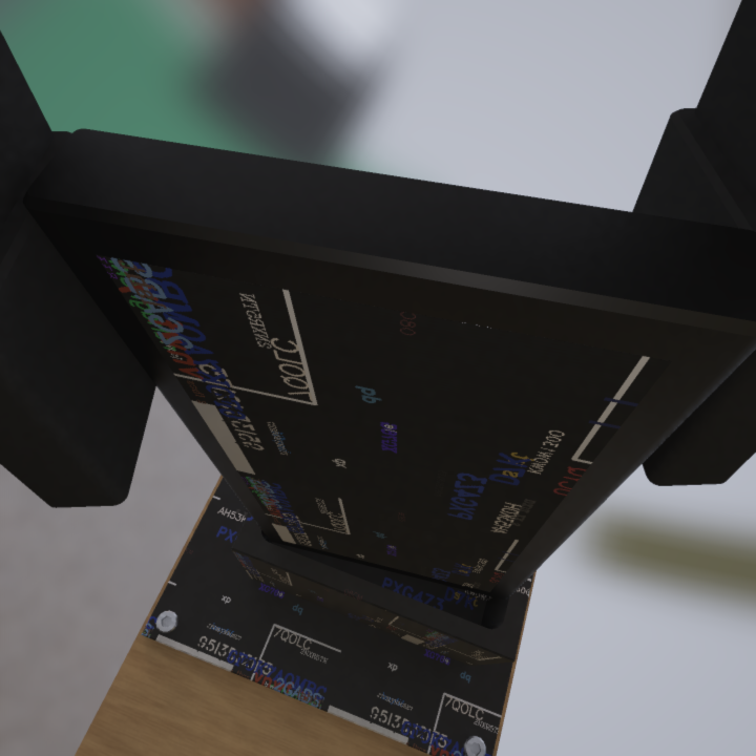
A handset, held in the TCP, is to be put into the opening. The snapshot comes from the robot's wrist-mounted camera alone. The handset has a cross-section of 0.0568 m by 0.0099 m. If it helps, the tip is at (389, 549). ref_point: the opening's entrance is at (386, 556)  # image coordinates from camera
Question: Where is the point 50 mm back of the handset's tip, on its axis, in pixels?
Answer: (386, 469)
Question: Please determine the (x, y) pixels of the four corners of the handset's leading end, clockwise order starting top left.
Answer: (282, 504), (511, 559), (506, 597), (270, 539)
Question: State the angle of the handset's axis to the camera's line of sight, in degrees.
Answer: 13.7°
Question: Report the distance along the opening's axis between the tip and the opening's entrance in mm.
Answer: Can't tell exactly when looking along the axis: roughly 0 to 11 mm. A look from the side would help.
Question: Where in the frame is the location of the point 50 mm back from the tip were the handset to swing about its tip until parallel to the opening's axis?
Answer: (422, 484)
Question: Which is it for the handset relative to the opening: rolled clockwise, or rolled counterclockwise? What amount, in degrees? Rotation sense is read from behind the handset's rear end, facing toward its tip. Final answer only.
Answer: Counterclockwise, 5.9°
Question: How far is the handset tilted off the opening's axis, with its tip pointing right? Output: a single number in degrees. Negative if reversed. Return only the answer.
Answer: 6.3
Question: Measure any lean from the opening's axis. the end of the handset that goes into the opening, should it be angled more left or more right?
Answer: left
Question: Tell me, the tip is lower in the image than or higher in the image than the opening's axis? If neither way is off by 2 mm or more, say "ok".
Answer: ok
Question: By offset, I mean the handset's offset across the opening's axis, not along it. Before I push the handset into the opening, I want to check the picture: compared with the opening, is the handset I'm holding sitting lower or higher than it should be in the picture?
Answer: higher
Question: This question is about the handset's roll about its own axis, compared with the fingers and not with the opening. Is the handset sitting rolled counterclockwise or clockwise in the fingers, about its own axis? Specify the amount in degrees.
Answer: Clockwise, 15.6°
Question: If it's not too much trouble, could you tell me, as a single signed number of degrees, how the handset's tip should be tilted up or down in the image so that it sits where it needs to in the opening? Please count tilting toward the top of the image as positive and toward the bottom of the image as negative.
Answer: +2.5°
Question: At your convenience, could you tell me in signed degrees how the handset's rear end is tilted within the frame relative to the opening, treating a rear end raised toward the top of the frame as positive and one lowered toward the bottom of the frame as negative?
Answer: +2.5°
